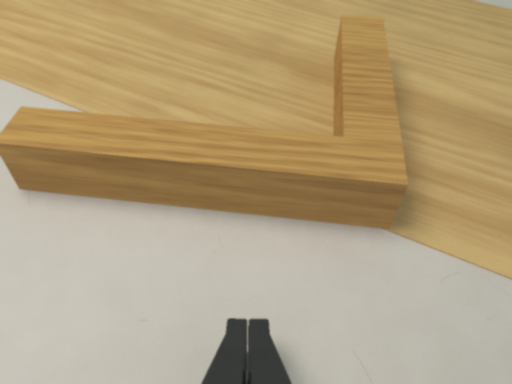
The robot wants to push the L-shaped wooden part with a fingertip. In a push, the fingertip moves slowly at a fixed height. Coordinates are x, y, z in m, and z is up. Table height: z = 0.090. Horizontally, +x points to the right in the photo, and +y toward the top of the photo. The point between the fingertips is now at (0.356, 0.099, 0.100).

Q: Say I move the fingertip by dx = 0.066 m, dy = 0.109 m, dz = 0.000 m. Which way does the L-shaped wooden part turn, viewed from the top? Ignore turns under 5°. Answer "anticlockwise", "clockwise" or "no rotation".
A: anticlockwise
